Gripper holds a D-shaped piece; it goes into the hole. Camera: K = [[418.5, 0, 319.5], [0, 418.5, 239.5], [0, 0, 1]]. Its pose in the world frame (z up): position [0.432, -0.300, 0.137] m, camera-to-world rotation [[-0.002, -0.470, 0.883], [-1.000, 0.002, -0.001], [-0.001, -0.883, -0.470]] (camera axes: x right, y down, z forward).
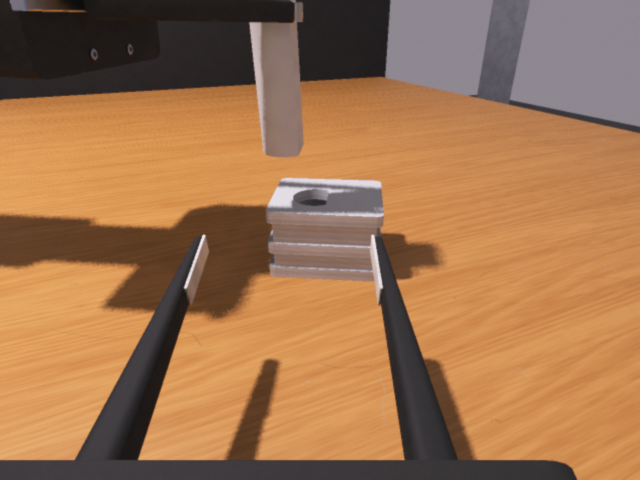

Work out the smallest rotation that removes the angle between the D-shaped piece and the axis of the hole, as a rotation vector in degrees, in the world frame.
[2, 1, 0]
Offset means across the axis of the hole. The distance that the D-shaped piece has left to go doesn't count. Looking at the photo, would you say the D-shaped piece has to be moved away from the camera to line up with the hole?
Yes
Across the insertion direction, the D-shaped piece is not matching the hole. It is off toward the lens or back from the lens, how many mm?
Toward the lens, 10.4 mm.
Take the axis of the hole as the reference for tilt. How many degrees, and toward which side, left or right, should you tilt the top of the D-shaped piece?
2 degrees, right
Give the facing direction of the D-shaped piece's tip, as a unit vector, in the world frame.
[0.02, -0.04, -1.00]
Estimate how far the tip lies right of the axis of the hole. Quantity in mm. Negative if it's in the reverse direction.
-14.9
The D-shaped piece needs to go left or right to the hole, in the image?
Right
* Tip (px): [287, 149]
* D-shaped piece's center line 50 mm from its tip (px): [279, 48]
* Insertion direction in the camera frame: [0.00, 0.88, 0.47]
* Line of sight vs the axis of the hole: 68°
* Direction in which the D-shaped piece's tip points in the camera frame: [0.04, 0.87, 0.49]
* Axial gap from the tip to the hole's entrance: 32.0 mm
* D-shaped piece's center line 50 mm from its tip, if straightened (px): [283, 48]
